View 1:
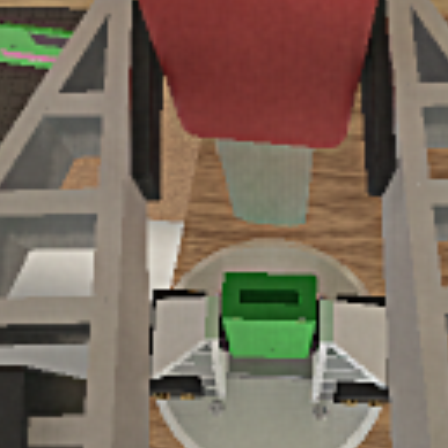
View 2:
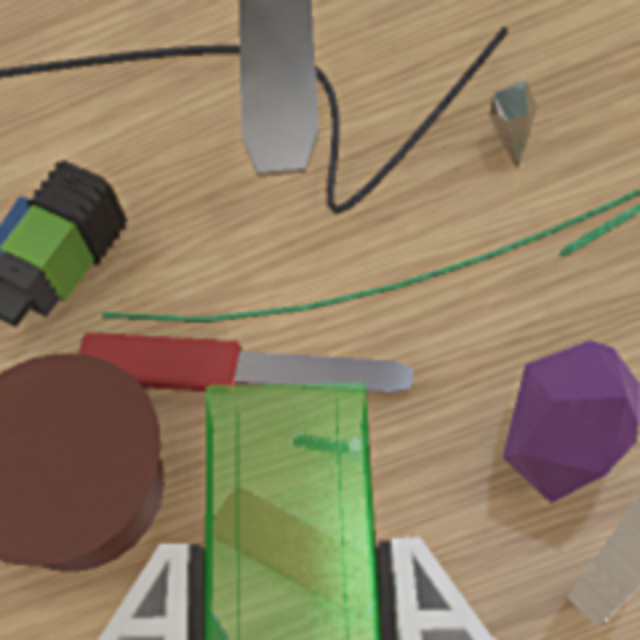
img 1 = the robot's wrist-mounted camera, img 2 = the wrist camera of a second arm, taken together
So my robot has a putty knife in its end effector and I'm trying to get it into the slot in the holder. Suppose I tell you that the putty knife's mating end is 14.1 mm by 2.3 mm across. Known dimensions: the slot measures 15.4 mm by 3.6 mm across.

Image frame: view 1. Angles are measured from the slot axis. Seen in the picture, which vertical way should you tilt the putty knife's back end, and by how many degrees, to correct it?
Up, 5.0°
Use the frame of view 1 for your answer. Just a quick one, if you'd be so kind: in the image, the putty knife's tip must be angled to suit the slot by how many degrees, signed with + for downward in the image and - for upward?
+5.0°
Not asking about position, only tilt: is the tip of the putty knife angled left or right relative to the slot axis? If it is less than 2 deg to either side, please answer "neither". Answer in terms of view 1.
neither
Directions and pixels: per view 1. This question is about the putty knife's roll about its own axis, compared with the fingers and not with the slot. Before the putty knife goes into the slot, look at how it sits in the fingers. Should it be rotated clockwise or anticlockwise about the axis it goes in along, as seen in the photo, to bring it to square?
It should be rotated anticlockwise.
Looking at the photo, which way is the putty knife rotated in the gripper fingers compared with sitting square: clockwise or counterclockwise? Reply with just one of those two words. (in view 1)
clockwise
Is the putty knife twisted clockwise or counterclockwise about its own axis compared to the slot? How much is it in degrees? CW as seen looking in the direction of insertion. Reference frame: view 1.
clockwise, 4.2 deg
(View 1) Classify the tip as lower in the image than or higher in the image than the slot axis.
higher
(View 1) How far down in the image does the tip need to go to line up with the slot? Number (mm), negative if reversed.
4.4
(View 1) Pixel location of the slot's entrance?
(269, 296)
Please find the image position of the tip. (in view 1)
(270, 221)
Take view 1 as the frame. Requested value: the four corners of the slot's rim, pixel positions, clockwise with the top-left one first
(239, 288), (300, 290), (299, 304), (239, 302)
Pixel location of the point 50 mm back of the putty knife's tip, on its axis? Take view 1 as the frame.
(267, 159)
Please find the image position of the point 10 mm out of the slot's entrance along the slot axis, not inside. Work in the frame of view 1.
(269, 288)
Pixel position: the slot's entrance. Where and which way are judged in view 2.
(286, 408)
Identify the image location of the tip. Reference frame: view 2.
(281, 172)
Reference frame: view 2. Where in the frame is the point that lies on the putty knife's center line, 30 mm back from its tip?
(276, 39)
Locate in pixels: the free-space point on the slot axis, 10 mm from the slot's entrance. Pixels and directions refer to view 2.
(285, 354)
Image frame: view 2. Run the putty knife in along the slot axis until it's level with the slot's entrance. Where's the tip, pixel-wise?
(288, 424)
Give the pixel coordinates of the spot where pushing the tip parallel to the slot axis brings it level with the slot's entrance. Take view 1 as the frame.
(270, 279)
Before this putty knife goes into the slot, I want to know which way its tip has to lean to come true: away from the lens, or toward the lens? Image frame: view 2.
Toward the lens
